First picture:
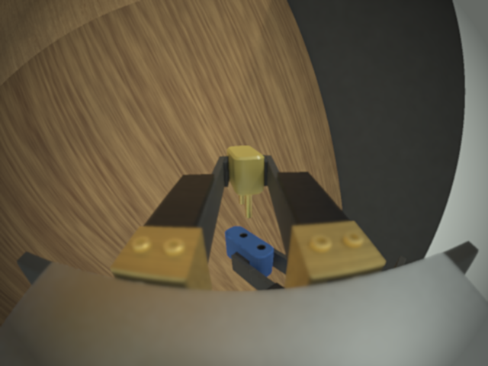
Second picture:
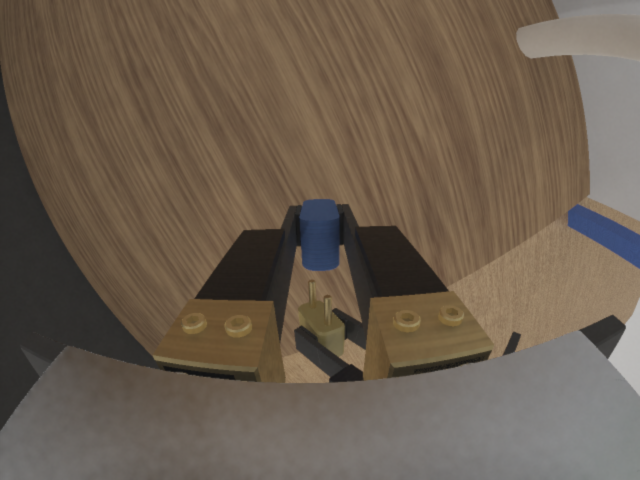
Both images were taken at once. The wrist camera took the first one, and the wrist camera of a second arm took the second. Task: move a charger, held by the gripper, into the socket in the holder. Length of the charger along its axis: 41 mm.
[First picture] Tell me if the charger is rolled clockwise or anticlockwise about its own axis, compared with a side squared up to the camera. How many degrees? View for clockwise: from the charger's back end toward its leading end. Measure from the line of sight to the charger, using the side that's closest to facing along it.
anticlockwise, 13°

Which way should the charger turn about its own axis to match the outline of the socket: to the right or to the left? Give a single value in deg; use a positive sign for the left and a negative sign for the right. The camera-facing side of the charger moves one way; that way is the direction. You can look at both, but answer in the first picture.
-26

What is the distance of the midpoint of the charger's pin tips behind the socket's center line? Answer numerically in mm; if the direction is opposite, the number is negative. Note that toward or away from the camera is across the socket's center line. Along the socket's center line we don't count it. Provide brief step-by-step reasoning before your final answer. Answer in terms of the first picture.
The first picture: leading end at (245, 209), socket at (252, 241)
The second picture: leading end at (319, 288), socket at (317, 254)
Let g be the gap along the axis, d the offset away from the first picture's camera, and s the offset to the right in the first picture
s ≈ -4.3 mm
In the first picture it looks 21.1 mm out along the axis: 0.78 g + 0.62 d + 0.01 s = 21.1
In the second picture it looks 18.5 mm out along the axis: 0.92 g - 0.31 d + 0.26 s = 18.5
Solving: g = 23.0 mm, d = 5.1 mm
Final answer: +5.1

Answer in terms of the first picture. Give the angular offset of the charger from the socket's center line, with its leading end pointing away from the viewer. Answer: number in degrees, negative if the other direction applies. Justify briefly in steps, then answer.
If it were straight, the charger would be seen about 61° from end-on
It's seen about 61° from end-on
Its back end leans 61 - 61 = 0°
Final answer: 0

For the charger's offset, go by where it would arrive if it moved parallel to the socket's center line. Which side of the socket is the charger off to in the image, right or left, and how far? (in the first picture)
Left, 4.3 mm

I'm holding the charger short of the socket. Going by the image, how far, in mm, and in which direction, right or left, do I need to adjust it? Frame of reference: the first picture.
4.3 mm, right

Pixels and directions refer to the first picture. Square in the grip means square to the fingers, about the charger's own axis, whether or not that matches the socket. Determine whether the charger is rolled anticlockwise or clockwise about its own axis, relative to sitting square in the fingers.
anticlockwise
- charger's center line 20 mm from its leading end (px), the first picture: (244, 182)
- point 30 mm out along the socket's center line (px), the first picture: (251, 204)
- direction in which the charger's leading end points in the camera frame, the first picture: [0.02, 0.93, 0.36]
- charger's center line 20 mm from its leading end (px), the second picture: (320, 317)
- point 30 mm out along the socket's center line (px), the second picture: (319, 305)
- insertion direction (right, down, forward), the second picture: [-0.02, -0.94, -0.34]
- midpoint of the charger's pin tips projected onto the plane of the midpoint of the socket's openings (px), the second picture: (317, 249)
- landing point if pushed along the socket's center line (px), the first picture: (246, 236)

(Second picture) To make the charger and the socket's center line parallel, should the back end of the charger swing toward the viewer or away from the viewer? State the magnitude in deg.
0°
